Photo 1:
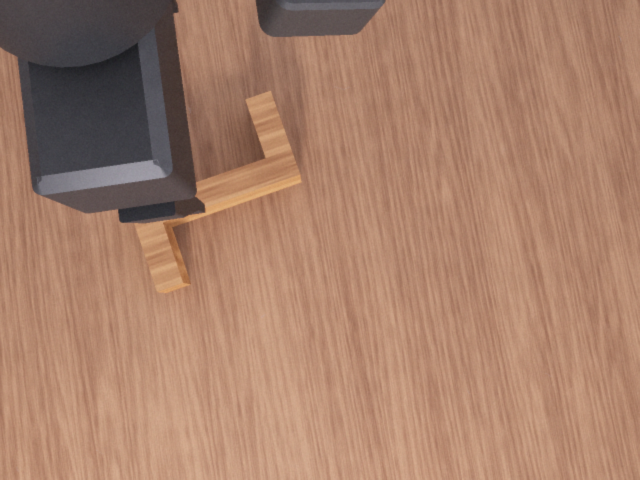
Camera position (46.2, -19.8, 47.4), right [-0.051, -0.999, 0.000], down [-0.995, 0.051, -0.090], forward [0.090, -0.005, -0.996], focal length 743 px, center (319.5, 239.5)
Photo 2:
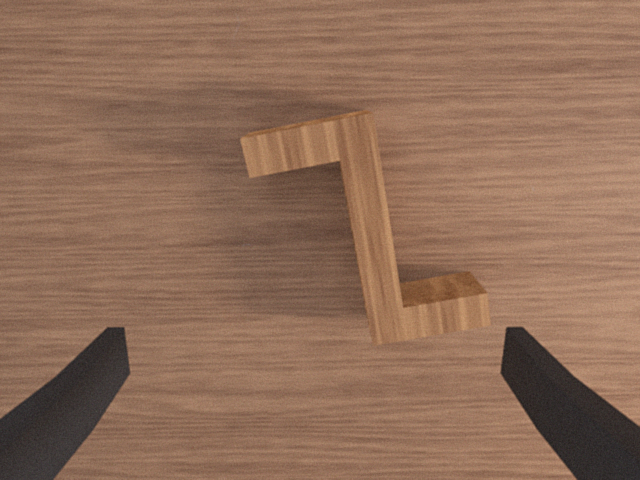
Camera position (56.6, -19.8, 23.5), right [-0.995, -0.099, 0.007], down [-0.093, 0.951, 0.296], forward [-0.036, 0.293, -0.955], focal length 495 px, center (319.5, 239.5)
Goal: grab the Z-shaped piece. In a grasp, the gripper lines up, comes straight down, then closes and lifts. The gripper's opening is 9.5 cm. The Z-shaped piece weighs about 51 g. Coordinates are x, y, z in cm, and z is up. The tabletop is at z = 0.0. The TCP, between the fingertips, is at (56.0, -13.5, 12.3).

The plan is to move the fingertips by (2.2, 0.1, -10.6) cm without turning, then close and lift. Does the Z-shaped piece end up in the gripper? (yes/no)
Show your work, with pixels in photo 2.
Open fingertips: (164, 230) and (372, 231)
Their height above the table: 1.7 cm
Way in: a finger hits the Z-shaped piece at (384, 222).
Answer: no

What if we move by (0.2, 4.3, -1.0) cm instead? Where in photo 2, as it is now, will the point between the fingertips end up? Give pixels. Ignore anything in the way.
(294, 460)

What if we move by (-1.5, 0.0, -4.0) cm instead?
(360, 293)

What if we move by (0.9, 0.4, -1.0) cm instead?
(283, 342)
